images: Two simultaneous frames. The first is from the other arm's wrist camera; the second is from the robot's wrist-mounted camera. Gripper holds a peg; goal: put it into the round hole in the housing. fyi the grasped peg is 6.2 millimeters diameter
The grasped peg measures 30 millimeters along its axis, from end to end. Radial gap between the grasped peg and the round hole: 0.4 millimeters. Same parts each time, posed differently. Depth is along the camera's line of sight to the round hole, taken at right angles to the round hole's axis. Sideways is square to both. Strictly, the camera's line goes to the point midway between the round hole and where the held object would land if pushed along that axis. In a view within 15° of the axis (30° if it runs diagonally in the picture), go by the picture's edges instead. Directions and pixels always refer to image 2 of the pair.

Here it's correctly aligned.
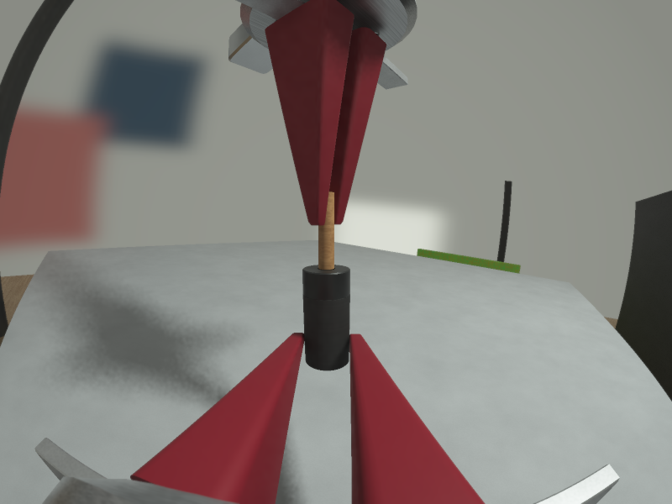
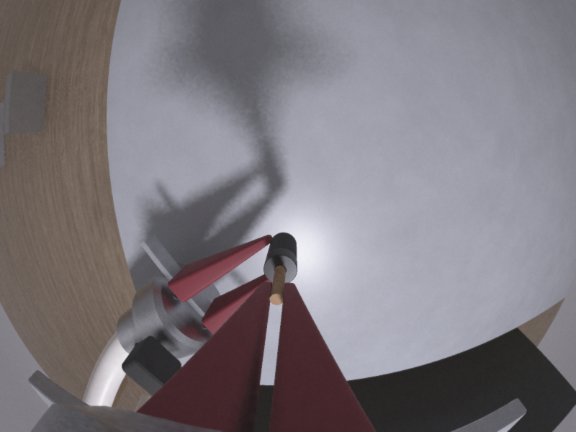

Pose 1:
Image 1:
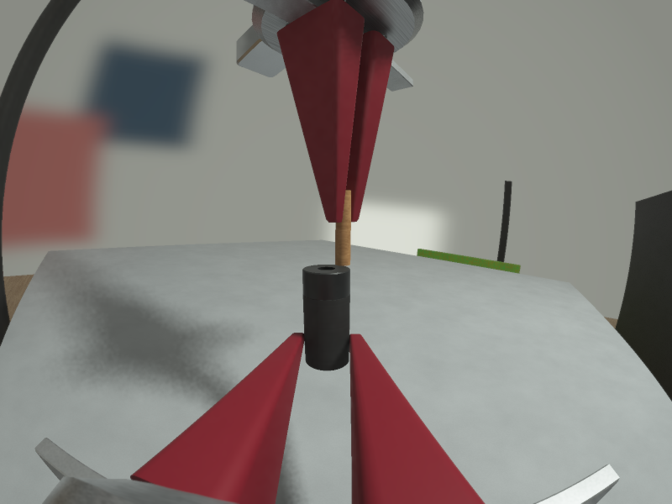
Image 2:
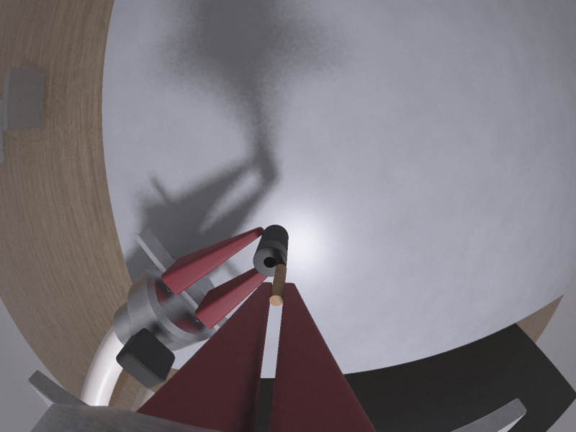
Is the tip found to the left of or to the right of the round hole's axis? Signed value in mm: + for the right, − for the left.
6.9

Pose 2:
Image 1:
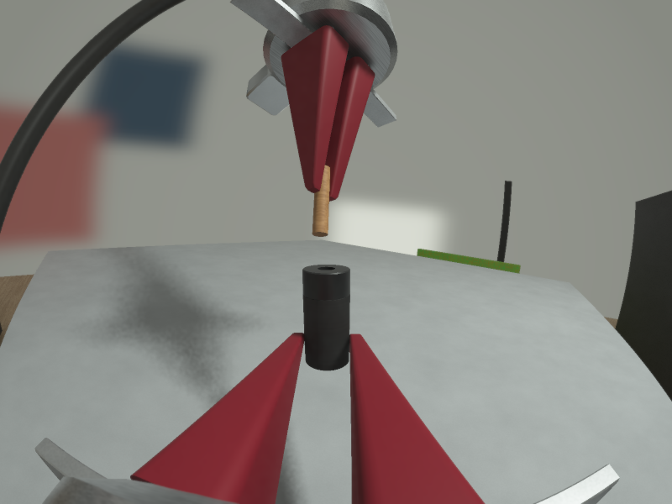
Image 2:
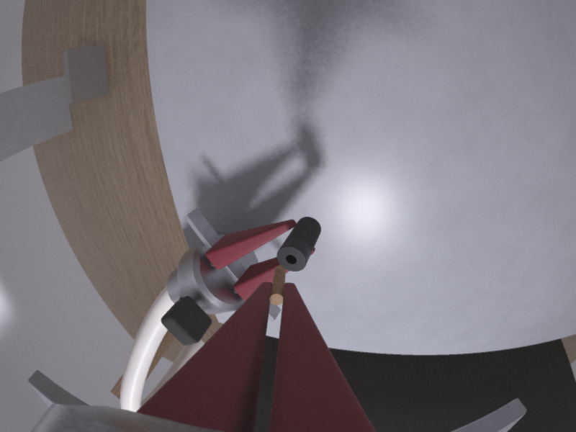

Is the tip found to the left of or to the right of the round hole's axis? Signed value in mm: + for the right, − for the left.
-2.3

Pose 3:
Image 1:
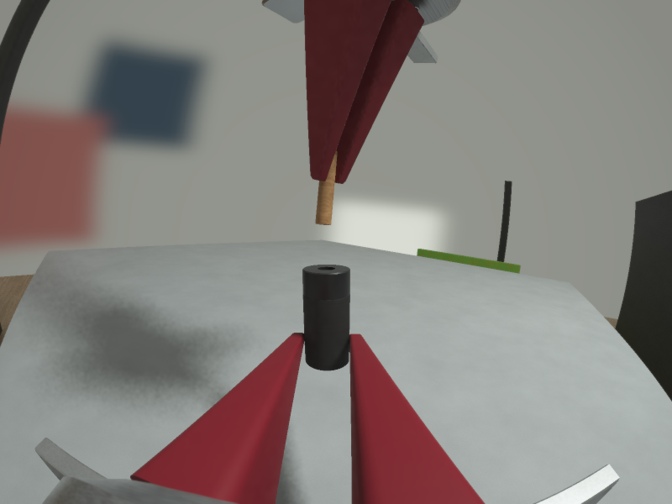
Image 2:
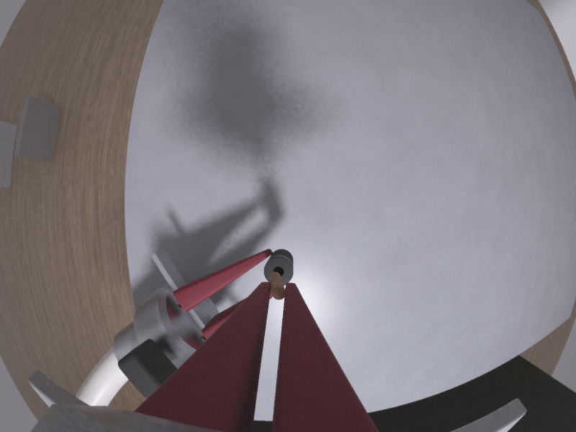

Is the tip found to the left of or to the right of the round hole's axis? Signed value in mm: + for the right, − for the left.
-0.9
